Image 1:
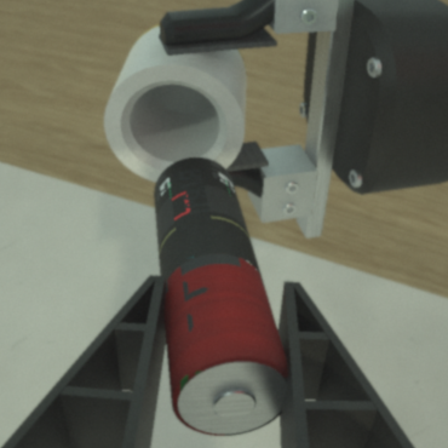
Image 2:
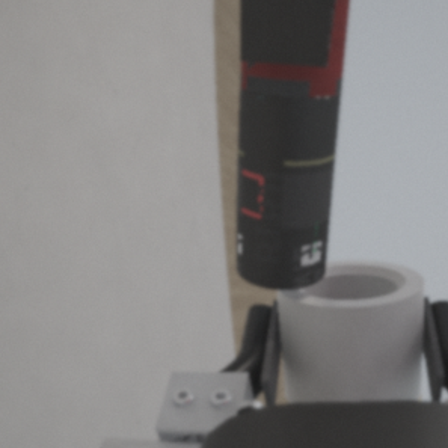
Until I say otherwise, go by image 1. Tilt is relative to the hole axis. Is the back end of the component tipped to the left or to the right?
right

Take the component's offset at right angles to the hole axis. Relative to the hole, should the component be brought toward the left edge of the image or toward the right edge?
It should be brought toward the left edge.

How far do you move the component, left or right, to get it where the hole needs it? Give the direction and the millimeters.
8 mm left

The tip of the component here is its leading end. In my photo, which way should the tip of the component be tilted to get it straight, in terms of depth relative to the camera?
Toward the camera

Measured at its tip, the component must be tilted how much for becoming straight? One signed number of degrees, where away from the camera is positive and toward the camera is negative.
-9°

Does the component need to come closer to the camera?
Yes.
